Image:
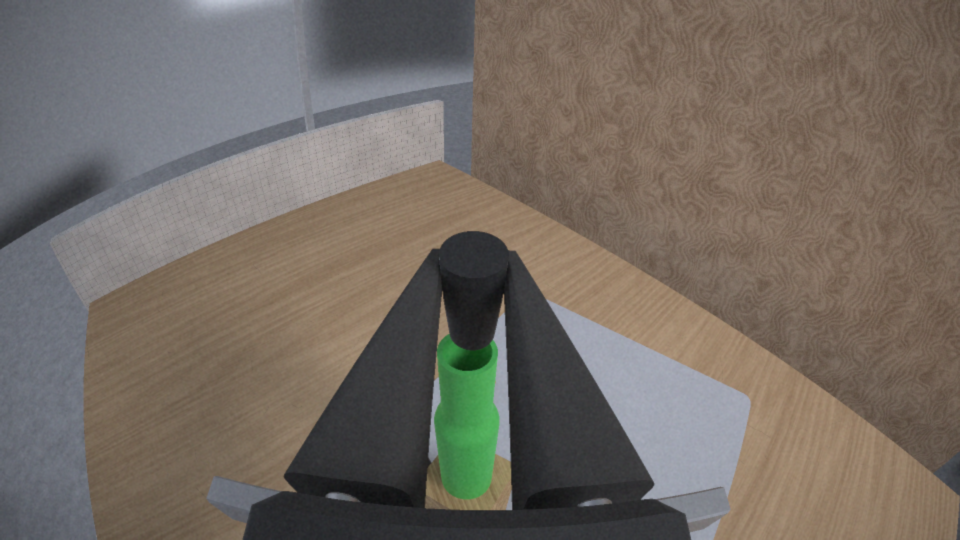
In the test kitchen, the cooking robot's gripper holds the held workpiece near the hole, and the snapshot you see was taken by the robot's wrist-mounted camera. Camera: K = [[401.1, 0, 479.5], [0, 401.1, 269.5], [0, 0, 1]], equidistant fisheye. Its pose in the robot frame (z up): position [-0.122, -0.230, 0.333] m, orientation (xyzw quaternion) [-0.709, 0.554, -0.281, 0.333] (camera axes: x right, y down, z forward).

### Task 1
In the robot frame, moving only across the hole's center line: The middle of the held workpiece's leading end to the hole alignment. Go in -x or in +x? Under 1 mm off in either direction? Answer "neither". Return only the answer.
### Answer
+x

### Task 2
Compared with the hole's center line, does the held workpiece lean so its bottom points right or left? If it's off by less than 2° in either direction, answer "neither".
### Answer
neither

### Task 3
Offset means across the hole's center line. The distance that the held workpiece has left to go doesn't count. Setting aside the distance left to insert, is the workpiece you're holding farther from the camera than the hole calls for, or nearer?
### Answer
Nearer

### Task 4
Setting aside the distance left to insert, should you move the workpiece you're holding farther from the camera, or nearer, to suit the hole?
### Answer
Farther

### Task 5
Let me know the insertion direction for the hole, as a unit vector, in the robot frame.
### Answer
[0.00, 0.00, -1.00]

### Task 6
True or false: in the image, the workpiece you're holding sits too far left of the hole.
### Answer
False

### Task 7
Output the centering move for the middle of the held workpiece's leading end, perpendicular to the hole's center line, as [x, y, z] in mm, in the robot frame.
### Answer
[1.7, 2.0, 0.0]

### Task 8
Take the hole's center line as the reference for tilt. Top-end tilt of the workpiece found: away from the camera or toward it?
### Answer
The top end is tilted 6° toward the camera.

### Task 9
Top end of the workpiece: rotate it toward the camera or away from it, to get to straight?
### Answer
Away
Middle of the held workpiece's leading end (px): (472, 331)
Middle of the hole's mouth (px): (467, 351)
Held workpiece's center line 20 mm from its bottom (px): (472, 292)
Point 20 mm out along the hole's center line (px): (467, 312)
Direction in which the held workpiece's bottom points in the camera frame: [-0.03, 0.71, 0.70]
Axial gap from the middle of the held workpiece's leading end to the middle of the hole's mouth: 1.30 cm
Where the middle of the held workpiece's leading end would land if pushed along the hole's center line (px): (471, 355)
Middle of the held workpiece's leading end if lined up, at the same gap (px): (467, 326)
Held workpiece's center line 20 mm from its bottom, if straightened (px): (473, 287)
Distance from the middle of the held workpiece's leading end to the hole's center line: 0.26 cm
